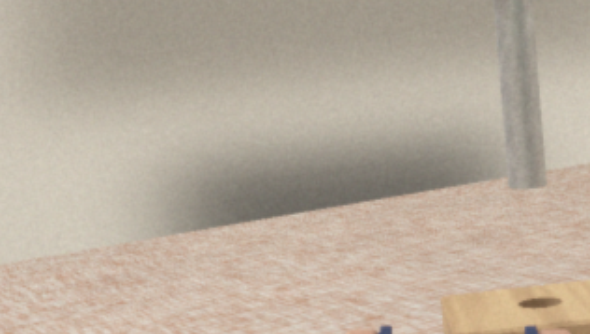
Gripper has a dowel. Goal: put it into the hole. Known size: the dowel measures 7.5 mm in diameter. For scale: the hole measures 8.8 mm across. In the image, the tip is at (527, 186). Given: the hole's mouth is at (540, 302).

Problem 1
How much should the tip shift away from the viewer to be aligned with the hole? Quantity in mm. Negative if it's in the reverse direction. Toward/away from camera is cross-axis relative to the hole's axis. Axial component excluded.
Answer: 0
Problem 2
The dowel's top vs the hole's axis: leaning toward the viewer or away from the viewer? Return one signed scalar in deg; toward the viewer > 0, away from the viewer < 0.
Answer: +1
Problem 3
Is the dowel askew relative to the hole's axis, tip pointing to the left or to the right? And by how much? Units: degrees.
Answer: 1° left
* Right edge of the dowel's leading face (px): (546, 184)
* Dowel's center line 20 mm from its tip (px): (519, 84)
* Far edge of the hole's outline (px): (539, 297)
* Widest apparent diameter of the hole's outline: 45 px
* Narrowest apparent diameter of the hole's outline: 10 px
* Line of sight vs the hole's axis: 77°
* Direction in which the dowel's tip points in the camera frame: [0.08, 0.99, 0.07]
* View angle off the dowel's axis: 82°
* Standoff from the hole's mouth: 23 mm
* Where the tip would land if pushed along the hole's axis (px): (538, 302)
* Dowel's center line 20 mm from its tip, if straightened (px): (518, 84)
